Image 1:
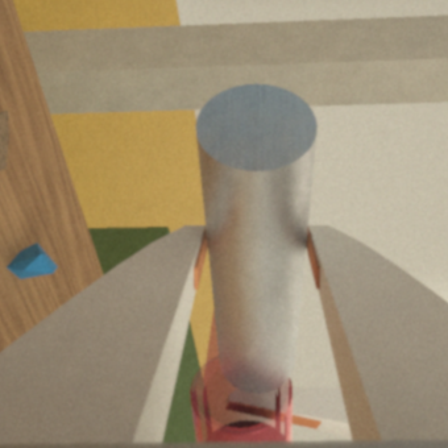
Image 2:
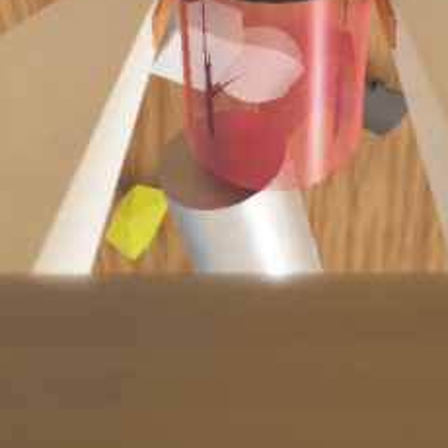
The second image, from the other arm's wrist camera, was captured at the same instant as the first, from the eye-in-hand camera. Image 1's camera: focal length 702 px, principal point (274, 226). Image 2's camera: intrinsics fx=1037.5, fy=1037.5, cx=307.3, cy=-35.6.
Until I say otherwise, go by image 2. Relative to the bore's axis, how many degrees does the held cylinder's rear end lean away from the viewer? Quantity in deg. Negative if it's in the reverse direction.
-2
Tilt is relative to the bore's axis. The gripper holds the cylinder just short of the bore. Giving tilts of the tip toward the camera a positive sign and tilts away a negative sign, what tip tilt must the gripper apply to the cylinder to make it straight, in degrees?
+2°
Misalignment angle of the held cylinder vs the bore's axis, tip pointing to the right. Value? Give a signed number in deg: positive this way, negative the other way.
-12
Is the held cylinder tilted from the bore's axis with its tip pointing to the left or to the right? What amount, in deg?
12° left
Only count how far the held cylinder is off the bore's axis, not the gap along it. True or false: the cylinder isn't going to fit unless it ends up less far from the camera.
False
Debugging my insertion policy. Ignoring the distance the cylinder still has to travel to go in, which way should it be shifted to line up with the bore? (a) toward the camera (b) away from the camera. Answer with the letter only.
b
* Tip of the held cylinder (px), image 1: (257, 357)
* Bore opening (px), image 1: (241, 389)
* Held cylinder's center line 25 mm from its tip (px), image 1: (257, 313)
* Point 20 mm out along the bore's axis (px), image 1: (238, 342)
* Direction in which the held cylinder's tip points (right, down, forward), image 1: [-0.02, 0.59, 0.80]
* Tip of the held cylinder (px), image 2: (221, 157)
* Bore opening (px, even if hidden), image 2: (273, 125)
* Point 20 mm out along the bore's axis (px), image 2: (273, 205)
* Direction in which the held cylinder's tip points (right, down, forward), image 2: [-0.18, -0.79, -0.59]
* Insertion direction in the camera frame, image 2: [0.02, -0.79, -0.61]
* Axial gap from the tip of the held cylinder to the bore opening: 2.8 mm
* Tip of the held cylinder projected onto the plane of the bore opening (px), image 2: (220, 145)
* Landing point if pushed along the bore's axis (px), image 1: (257, 364)
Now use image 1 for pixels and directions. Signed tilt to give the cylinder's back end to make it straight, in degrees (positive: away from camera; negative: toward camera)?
+12°
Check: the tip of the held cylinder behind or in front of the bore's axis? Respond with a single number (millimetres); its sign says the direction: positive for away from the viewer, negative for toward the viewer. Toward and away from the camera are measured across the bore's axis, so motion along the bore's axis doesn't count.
8.1
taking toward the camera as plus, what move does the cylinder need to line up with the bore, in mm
+8.1 mm
